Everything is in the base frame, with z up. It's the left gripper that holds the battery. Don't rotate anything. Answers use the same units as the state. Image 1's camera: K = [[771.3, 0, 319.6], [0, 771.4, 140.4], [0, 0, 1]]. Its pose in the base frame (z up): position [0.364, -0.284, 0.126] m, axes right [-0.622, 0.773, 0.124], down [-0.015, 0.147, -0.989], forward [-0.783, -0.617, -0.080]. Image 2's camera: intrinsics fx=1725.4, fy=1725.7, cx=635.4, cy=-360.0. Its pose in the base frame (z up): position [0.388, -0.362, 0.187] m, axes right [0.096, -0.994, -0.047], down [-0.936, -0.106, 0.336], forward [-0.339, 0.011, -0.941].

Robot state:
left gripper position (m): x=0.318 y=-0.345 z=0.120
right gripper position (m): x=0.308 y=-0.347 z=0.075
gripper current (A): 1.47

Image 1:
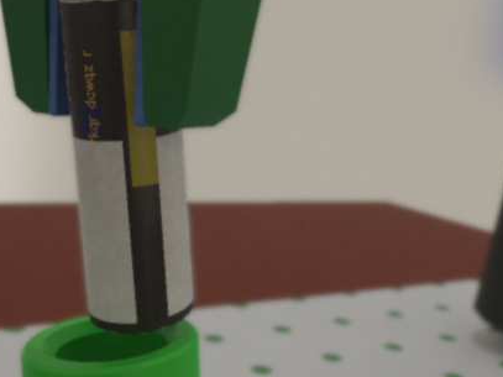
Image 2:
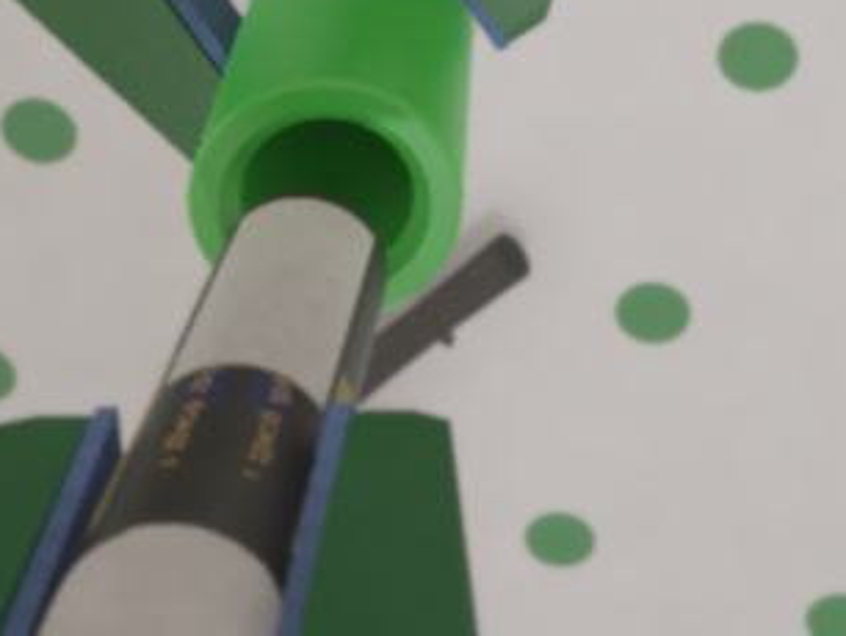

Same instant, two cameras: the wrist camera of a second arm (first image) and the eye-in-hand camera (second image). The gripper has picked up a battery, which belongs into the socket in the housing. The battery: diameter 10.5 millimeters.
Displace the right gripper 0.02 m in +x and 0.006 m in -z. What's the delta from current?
x=0.020 y=0.000 z=-0.006
